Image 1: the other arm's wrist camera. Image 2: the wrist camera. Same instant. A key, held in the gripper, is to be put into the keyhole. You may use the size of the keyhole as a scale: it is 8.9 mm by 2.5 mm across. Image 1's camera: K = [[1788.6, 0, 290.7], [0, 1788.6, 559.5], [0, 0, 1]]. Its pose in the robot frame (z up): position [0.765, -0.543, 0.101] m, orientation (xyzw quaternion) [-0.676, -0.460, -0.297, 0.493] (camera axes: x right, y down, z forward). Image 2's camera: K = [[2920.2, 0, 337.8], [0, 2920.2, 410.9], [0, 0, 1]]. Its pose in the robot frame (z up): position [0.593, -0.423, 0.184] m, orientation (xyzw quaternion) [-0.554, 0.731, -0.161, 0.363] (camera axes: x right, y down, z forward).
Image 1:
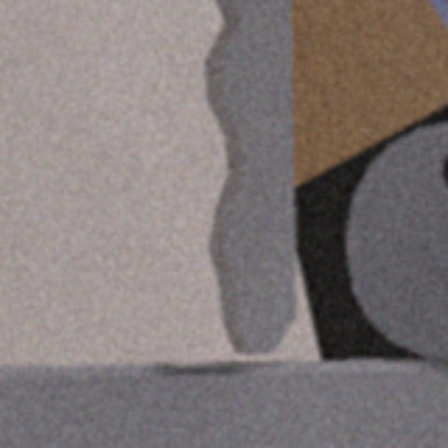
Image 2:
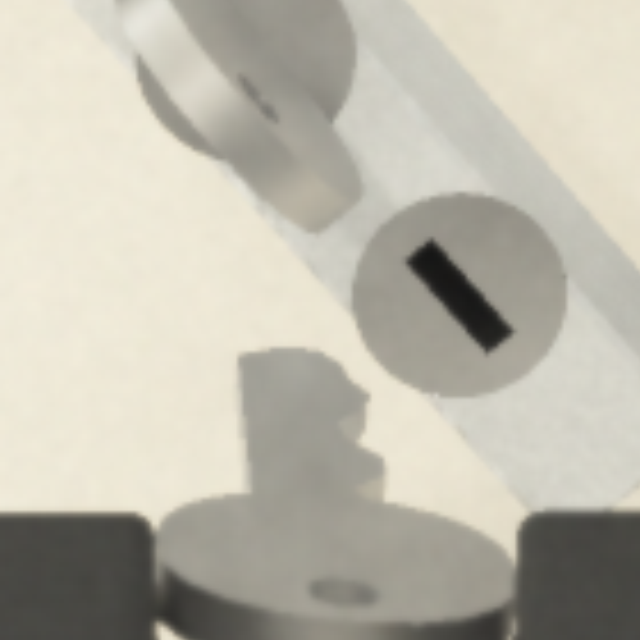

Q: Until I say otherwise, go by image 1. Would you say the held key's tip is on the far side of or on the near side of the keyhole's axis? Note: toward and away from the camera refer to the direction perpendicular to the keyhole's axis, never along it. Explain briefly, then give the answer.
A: Image 1: tip at [254, 353], keyhole at [207, 364]
Image 2: tip at [297, 364], keyhole at [459, 296]
Let g be the gap along the axis, d the offset away from image 1's camera, and s the offset to the right in image 1
s ≈ 4.1 mm
In image 1 it looks 0.9 mm out along the axis: 1.0 g + 0.02 d = 0.9
In image 2 it looks -11.5 mm across the axis (right is positive): -0.82 d - 0.57 s = -11.5
Solving: g = 0.7 mm, d = 11.2 mm
=> Far side
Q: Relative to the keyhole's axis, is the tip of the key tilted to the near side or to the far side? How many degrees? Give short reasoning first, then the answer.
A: If it were straight, the key would be seen about 89° from end-on
It's seen about 85° from end-on
Its tail end leans 89 - 85 = 4° to the near side, so its tip points to the far side
=> Far side, 4°
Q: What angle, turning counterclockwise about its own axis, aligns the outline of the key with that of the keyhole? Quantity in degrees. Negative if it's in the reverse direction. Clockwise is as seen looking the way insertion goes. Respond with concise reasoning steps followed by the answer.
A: Across its tip, its midline runs from [243, 354] to [264, 352]
Matched to the keyhole, that would run from [239, 353] to [268, 353]
So it's rolled about 43° counterclockwise
=> -43
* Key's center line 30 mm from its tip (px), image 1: [246, 13]
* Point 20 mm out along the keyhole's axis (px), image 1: [202, 125]
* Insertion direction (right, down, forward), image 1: [0.02, 0.99, 0.13]
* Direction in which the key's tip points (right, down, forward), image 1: [0.02, 0.98, 0.21]
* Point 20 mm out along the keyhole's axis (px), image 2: [472, 396]
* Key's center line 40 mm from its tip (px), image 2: [331, 568]
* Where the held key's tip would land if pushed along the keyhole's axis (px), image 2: [297, 360]
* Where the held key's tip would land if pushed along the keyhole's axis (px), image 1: [254, 360]
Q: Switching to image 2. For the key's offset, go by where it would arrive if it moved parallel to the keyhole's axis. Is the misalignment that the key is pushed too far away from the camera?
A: Yes
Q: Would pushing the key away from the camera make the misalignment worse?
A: Yes
